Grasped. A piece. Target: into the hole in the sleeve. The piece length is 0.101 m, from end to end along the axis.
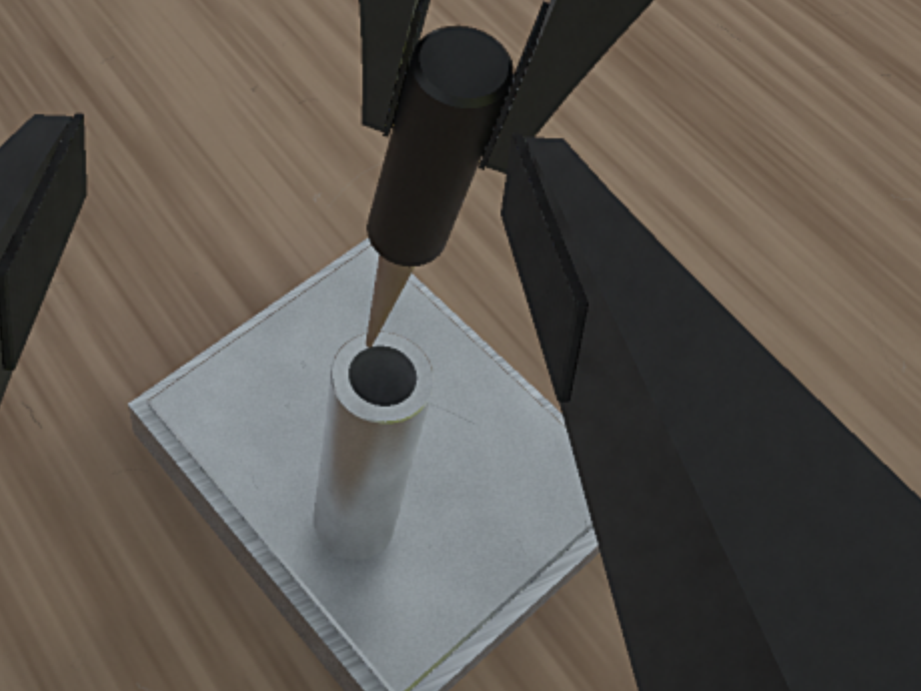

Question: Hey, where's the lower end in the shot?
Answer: (369,344)
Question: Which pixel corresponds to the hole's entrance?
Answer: (382,375)
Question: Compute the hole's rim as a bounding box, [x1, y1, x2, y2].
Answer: [348, 345, 416, 406]
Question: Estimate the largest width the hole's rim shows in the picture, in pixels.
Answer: 69
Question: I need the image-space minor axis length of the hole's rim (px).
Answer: 60
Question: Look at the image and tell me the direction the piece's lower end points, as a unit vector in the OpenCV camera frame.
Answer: [-0.03, 0.49, 0.87]
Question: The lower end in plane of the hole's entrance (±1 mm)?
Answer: No
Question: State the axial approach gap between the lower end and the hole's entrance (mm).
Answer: 16.5
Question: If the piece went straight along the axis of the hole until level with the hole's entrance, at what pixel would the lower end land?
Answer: (363,380)
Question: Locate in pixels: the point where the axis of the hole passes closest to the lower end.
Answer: (389,339)
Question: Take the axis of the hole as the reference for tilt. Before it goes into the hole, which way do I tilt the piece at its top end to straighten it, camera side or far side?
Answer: Far side
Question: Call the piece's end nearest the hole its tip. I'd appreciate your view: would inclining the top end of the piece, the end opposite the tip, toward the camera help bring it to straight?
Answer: No
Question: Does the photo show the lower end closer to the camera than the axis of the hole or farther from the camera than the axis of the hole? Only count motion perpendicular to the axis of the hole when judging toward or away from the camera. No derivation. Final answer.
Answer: Closer
